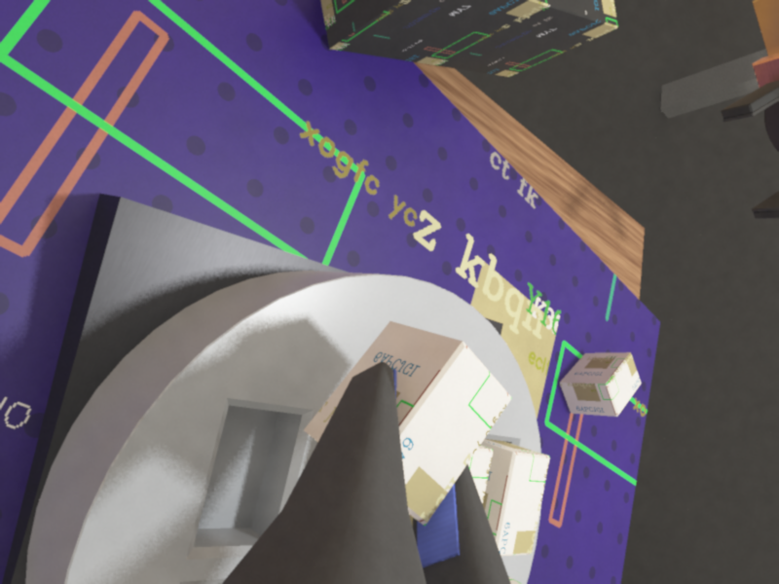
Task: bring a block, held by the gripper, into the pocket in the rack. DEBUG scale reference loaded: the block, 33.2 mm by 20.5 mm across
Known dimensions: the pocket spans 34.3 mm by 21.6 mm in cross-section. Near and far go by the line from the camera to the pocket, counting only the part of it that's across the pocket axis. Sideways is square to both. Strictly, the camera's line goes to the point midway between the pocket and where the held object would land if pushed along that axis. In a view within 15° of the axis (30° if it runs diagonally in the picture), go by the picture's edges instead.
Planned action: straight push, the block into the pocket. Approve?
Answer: No. Tilt the block's rear end 6° up in the image and 4° farther from the camera, pivoting on its leading end. Twist it 27° counterclockwise, as seen from its rear end. Shift the block 29.8 mm down in the image and 8.1 mm closer to the camera. Then push it straight in.

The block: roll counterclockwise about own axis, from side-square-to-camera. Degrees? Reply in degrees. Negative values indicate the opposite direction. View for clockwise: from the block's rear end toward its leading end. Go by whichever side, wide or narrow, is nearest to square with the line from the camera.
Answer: -14

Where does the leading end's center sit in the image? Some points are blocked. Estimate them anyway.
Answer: (372, 397)

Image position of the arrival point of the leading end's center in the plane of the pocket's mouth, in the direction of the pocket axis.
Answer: (329, 383)

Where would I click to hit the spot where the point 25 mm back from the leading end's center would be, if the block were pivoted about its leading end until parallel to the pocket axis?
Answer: (443, 420)
